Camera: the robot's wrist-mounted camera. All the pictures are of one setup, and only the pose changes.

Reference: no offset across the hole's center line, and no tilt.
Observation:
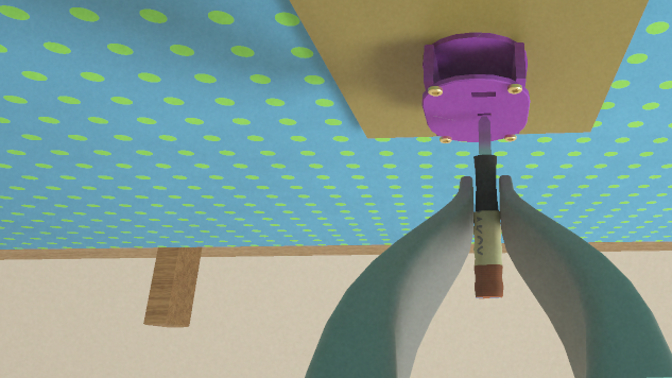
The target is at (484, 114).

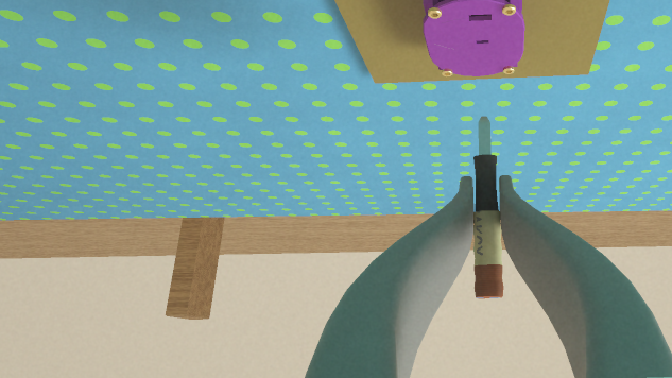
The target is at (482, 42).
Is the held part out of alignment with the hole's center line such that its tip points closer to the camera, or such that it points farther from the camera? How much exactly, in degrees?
0°
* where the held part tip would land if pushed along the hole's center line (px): (481, 42)

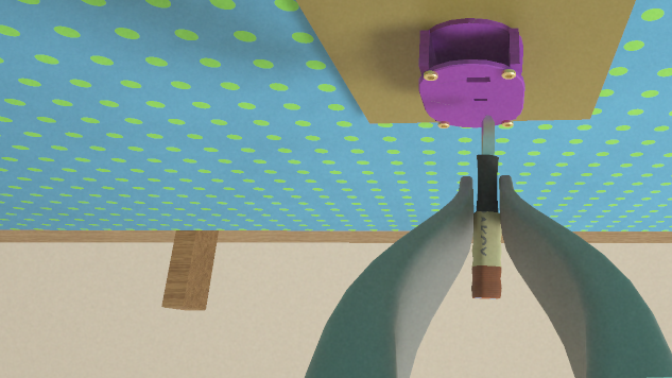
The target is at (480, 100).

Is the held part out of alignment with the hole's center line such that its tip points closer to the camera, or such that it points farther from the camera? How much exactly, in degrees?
closer, 1°
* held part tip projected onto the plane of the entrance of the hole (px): (488, 97)

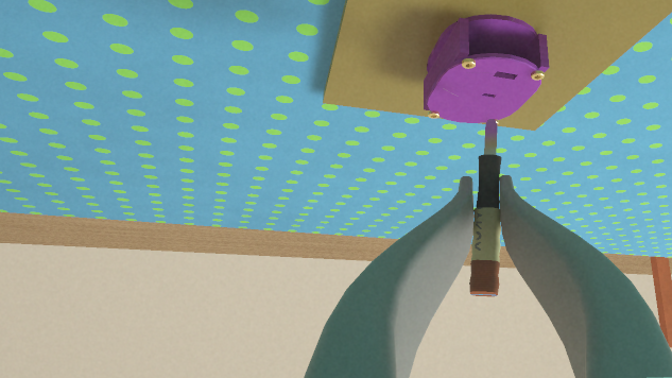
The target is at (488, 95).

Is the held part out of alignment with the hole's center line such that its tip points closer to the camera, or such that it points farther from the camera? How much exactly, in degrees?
farther, 6°
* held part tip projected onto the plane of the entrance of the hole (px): (490, 91)

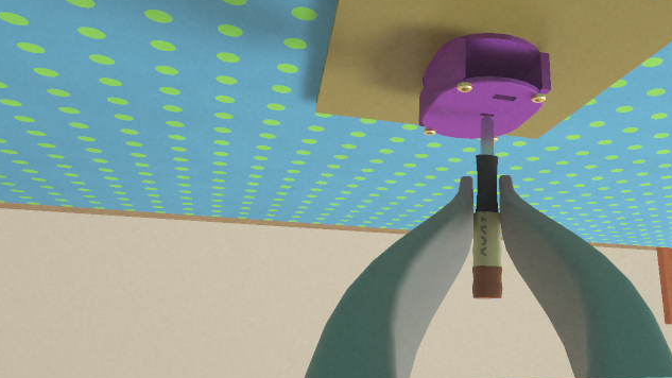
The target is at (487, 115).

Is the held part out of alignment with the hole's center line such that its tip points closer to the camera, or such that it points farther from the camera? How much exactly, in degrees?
0°
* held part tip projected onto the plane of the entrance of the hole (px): (486, 115)

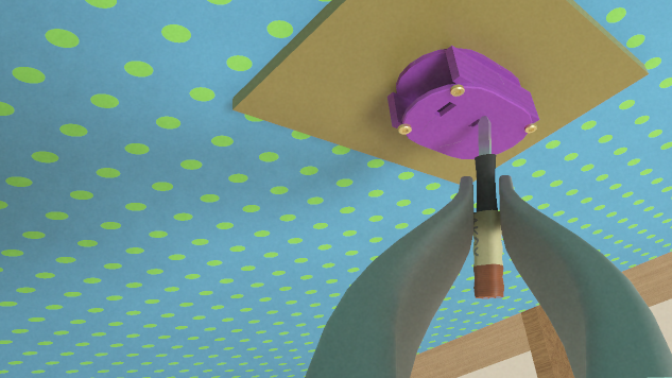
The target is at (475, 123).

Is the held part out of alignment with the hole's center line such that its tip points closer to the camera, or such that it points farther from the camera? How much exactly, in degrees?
closer, 8°
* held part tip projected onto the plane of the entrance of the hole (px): (483, 115)

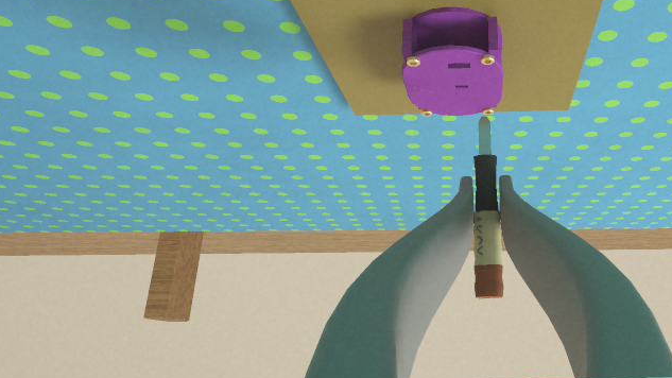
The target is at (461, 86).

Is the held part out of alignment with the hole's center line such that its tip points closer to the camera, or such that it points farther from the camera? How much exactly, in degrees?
0°
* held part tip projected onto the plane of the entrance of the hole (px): (483, 77)

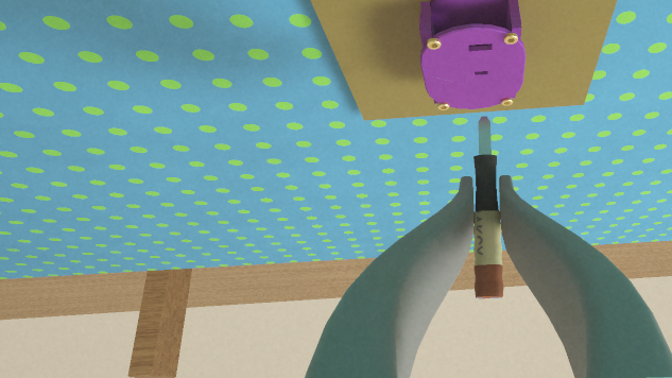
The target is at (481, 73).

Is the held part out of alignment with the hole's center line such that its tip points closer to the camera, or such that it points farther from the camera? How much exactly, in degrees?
closer, 4°
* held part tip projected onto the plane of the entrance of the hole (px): (480, 77)
